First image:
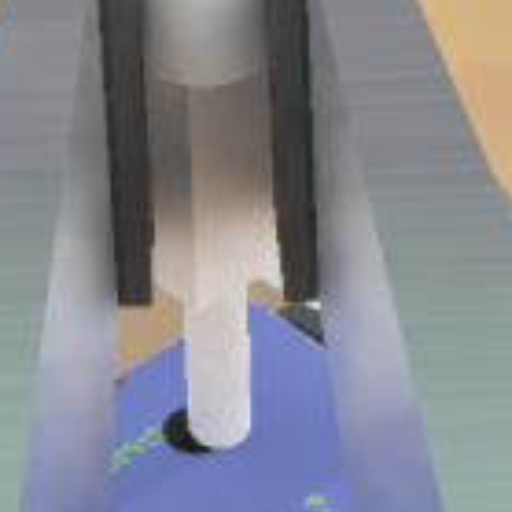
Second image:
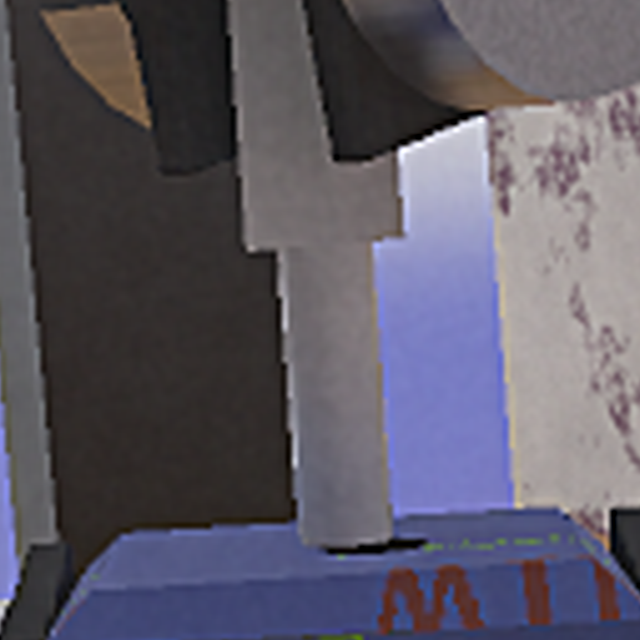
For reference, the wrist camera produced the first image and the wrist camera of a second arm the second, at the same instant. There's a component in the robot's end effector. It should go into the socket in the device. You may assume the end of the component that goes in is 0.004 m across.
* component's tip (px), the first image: (219,427)
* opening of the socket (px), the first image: (197,429)
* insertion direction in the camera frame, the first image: [0.07, 0.90, 0.43]
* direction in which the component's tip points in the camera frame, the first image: [0.06, 0.90, 0.43]
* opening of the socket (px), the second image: (373,546)
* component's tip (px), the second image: (346,540)
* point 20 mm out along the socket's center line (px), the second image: (343,66)
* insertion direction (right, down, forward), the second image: [0.07, 0.99, 0.12]
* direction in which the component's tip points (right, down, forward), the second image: [0.08, 0.99, 0.11]
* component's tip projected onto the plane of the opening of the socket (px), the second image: (346,544)
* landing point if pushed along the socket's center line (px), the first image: (219,429)
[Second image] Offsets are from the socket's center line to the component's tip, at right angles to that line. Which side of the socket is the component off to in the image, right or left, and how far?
Left, 1 mm
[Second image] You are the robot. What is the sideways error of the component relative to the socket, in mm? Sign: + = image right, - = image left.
-1 mm
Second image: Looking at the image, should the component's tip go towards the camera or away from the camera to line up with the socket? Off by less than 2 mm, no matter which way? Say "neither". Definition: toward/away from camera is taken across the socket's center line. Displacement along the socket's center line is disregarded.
neither
